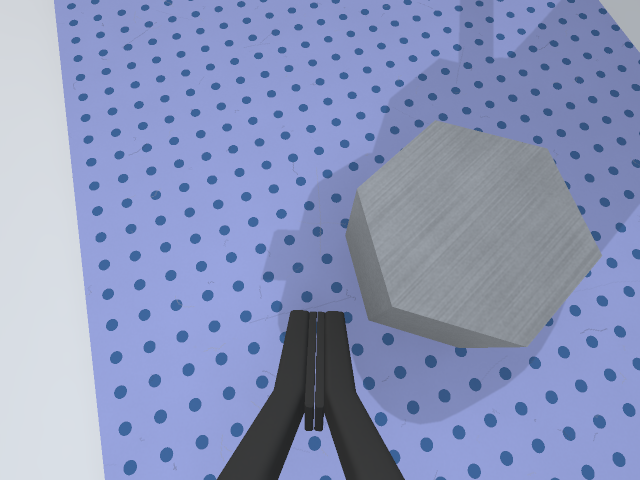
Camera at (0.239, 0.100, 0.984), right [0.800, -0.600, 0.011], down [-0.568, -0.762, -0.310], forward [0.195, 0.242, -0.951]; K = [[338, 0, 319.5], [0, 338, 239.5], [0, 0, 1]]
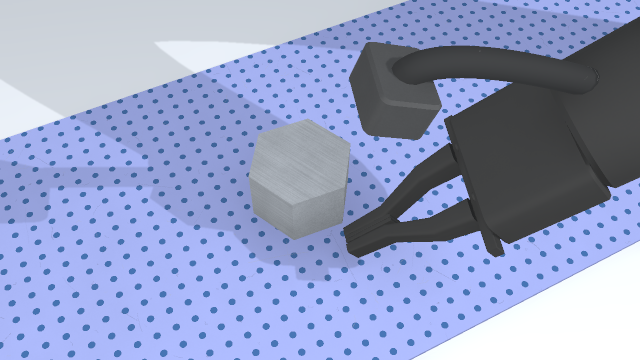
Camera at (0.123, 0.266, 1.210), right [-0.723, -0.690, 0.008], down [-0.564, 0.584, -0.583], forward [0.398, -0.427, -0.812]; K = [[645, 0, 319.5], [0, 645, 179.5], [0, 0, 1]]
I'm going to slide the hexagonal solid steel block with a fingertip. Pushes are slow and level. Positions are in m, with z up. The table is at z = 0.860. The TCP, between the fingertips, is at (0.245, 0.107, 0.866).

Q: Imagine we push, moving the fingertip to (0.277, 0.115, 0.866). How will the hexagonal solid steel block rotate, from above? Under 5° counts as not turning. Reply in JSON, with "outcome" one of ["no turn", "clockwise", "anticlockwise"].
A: {"outcome": "clockwise"}

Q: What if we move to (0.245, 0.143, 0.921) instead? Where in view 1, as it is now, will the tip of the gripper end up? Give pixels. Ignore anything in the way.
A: (214, 163)

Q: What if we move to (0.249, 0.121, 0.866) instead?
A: (302, 283)
